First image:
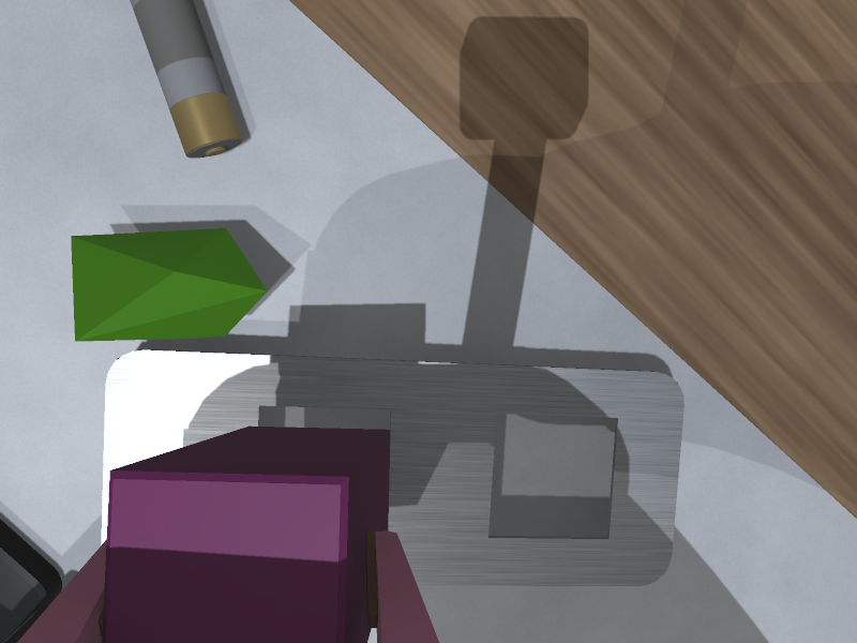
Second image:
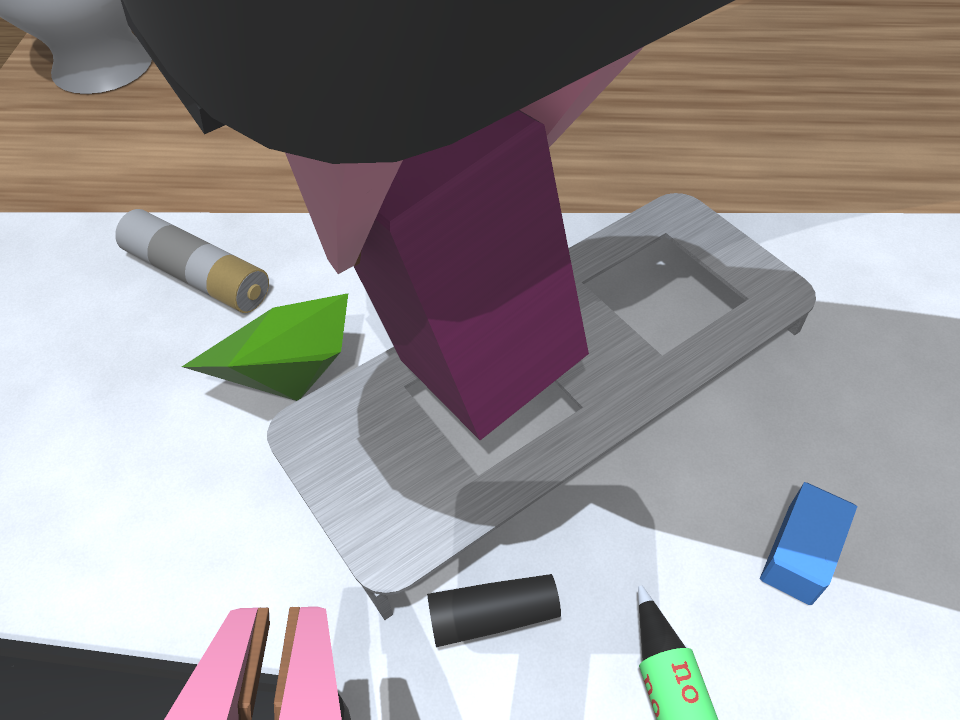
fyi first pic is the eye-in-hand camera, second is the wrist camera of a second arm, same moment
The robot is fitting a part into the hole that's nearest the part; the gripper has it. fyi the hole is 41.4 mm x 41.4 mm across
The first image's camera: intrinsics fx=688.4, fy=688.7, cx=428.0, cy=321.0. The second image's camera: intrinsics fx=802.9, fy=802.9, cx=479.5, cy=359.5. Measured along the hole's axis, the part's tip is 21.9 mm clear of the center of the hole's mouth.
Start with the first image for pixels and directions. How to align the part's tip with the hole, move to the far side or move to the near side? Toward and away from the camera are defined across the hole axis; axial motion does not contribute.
near side
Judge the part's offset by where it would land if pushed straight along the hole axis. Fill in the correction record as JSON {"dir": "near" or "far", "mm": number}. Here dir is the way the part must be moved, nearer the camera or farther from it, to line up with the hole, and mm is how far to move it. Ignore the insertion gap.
{"dir": "near", "mm": 1.5}
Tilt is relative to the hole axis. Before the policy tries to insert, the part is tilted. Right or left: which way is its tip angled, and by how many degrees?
Right, 9 degrees
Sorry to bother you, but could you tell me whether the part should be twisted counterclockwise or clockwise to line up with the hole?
Clockwise
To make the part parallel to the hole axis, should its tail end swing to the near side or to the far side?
far side
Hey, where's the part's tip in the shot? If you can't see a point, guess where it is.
(318, 499)
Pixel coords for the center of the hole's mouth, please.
(322, 472)
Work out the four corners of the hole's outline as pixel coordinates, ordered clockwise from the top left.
(259, 405), (391, 410), (384, 536), (253, 534)
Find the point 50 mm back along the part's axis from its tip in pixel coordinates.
(273, 545)
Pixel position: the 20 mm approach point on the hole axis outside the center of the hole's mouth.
(320, 492)
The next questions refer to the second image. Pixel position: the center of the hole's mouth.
(492, 396)
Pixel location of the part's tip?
(492, 359)
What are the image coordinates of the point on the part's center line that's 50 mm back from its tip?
(451, 241)
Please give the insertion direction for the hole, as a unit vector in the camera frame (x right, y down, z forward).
[0.03, 0.60, 0.80]
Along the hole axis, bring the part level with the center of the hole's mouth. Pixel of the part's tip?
(493, 400)
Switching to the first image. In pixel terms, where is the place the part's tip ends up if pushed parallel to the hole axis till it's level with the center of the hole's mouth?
(321, 476)
